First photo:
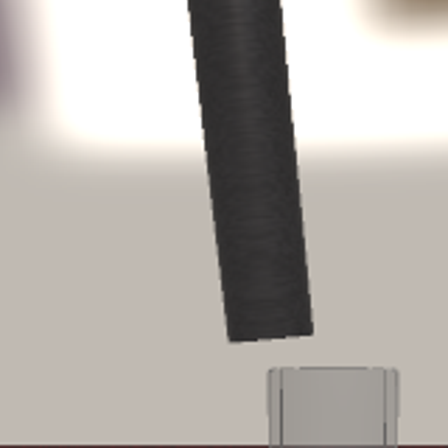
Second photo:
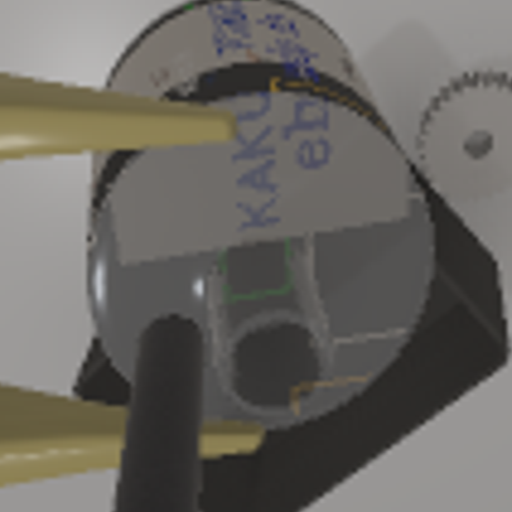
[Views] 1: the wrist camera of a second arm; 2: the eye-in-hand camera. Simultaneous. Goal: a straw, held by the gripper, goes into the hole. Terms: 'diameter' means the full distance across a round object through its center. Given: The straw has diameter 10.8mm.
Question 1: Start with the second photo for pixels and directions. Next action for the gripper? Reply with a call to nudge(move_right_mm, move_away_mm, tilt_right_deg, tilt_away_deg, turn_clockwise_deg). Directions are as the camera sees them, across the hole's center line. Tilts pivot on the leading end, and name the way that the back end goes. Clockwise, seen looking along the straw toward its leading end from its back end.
nudge(16.5, 8.5, 3, 6, 0)
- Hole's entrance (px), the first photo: (333, 368)
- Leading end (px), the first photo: (271, 339)
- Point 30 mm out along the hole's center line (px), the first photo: (333, 158)
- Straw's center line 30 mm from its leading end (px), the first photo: (243, 81)
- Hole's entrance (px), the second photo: (276, 366)
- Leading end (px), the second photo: (171, 347)
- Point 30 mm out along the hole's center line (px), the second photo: (296, 460)
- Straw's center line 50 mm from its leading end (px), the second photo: (157, 491)
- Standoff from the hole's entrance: 3.4 mm
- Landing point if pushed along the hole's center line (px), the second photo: (170, 337)
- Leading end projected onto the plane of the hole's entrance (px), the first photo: (271, 366)

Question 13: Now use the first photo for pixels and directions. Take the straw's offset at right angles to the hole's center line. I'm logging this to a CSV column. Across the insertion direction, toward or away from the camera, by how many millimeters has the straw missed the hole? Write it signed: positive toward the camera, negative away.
16.5

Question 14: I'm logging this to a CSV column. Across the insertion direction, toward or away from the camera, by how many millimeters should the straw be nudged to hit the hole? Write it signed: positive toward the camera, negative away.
-16.5

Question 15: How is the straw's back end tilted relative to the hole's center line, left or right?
Left

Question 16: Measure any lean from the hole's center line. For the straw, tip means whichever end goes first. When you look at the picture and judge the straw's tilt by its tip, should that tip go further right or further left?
The tip should go further left.
